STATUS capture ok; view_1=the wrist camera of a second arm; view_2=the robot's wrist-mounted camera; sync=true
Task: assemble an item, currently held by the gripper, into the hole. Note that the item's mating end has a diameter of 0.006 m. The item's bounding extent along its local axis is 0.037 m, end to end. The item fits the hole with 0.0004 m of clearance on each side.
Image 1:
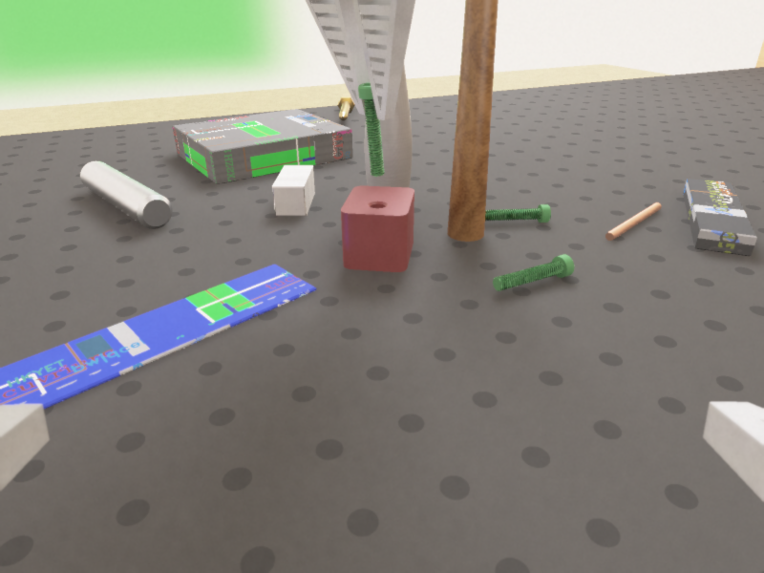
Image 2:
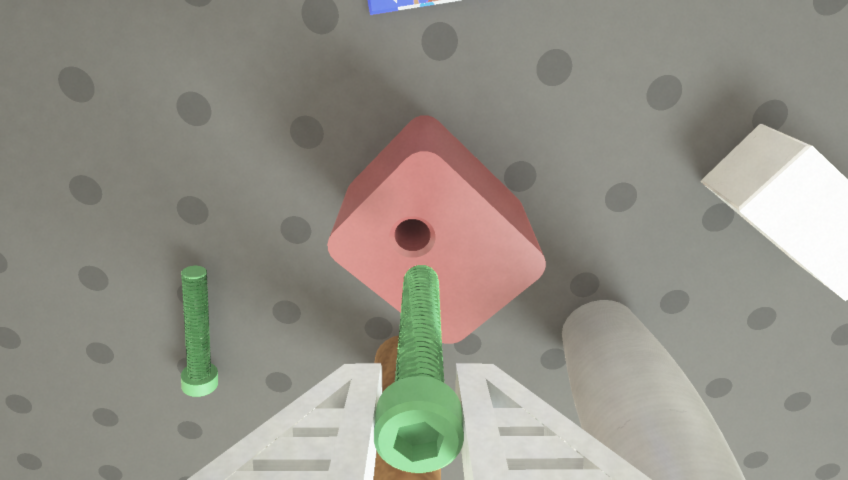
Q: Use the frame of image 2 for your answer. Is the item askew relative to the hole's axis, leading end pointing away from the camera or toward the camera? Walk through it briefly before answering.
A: If it were straight, the item would be seen about 31° from end-on
It's seen about 26° from end-on
Its rear end leans 31 - 26 = 5° toward the camera, so its leading end points away from the camera
Final answer: away
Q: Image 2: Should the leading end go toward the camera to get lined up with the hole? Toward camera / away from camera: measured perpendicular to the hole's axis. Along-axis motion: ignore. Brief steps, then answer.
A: Image 2: leading end at [421, 280], hole at [412, 237]
Image 1: leading end at [377, 174], hole at [377, 204]
Let g be the gap along the axis, d the offset away from image 2's camera, and s the offset to the right in image 2
s ≈ 1.8 mm
In image 2 it looks 7.0 mm out along the axis: 0.45 g + 0.89 d - 0.02 s = 7.0
In image 1 it looks 13.0 mm out along the axis: 0.93 g + 0.19 d + 0.3 s = 13.0
Solving: g = 13.1 mm, d = 1.3 mm
Final answer: yes
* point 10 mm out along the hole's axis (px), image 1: [377, 182]
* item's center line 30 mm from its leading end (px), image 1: [371, 102]
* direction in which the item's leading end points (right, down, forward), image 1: [0.08, 0.85, 0.51]
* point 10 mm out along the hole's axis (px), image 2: [410, 263]
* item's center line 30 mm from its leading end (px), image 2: [419, 396]
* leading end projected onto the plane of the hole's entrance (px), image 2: [421, 244]
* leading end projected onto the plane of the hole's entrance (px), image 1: [378, 202]
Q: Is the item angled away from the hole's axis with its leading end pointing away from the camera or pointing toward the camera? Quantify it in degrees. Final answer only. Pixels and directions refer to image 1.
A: away, 3°
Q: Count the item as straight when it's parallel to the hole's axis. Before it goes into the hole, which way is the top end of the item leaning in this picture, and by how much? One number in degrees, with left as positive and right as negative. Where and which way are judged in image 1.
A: 4°
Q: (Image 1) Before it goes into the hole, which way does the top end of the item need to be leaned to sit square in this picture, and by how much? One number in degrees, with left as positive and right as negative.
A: -4°
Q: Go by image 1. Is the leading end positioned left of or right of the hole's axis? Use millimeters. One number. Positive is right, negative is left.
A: 0.2
